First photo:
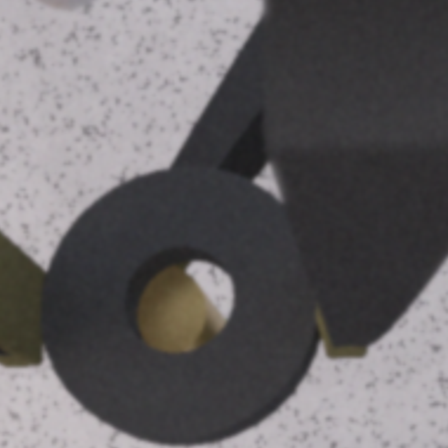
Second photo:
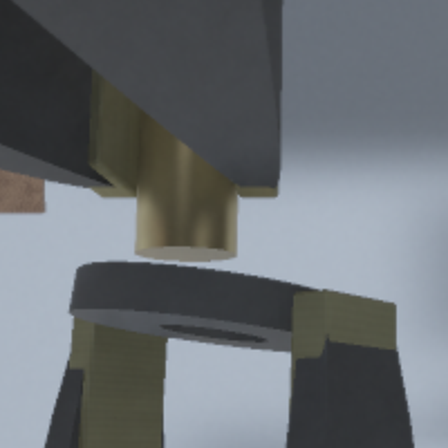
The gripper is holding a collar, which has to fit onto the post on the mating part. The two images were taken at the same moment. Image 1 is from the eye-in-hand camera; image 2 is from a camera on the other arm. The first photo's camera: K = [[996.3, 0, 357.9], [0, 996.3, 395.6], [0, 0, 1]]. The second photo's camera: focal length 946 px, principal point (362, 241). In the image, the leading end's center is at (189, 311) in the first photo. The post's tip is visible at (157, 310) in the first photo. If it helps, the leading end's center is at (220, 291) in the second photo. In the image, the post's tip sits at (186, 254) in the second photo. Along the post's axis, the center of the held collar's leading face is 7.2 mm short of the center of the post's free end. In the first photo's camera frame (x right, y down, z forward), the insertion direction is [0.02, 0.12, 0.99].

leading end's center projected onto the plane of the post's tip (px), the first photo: (196, 319)
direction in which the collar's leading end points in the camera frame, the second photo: [0.12, -0.97, 0.20]
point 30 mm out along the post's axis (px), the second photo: (181, 418)
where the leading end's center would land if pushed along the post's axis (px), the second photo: (221, 252)
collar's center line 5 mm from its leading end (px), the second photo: (216, 318)

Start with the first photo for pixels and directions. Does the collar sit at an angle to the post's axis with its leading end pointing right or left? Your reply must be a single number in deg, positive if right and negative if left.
4

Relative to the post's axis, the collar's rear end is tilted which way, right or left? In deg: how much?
left, 4°
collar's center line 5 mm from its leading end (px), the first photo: (182, 303)

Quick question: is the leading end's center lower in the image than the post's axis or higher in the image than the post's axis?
lower

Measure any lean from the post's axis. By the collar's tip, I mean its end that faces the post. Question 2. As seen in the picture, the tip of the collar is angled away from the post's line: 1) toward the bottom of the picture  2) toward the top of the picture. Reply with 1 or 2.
1

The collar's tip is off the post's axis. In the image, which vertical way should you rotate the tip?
Up
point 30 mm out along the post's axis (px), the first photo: (117, 273)

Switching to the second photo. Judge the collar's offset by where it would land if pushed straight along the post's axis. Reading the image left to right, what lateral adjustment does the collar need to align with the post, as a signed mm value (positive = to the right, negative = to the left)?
-6.4 mm

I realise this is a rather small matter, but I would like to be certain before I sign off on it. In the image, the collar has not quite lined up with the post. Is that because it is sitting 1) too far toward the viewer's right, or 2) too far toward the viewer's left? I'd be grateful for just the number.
1
